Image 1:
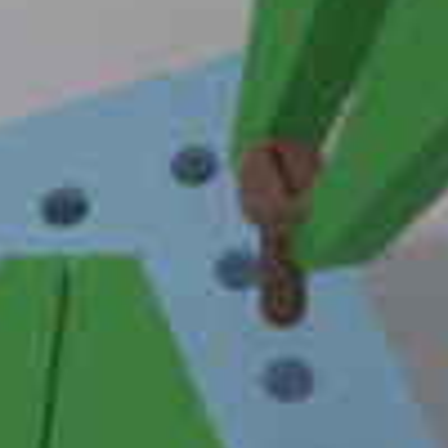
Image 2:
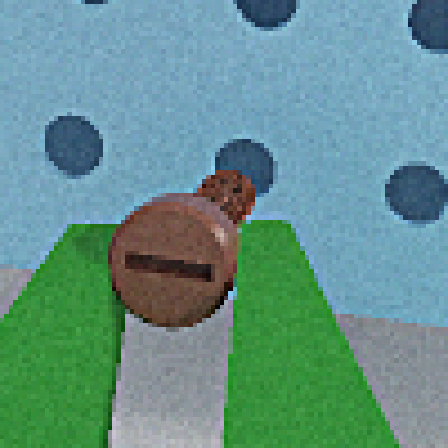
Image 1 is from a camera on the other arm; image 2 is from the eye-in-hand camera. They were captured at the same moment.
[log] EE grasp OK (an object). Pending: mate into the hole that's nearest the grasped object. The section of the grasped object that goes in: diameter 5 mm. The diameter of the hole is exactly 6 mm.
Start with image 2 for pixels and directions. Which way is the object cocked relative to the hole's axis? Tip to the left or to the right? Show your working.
Tip at (228, 196)
20 mm back along its center line: (185, 247)
If it were straight, that would be at (203, 243)
The difference has a component of 17.9 px to the left
At about 13.12 px/mm, that's 17.9 / 13.12 = 1.4 mm
Its tail end leans asin(1.4 / 20) = 4° that way, so its tip points to the right
Final answer: Right
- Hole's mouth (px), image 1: (289, 379)
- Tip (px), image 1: (283, 311)
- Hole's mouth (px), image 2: (243, 170)
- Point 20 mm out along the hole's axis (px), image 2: (223, 211)
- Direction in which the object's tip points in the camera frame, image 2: [0.10, -0.16, 0.98]
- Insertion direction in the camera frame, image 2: [0.03, -0.15, 0.99]
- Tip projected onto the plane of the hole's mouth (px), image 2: (242, 169)
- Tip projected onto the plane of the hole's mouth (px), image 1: (288, 380)
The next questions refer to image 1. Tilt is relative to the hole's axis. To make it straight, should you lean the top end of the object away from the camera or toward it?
away
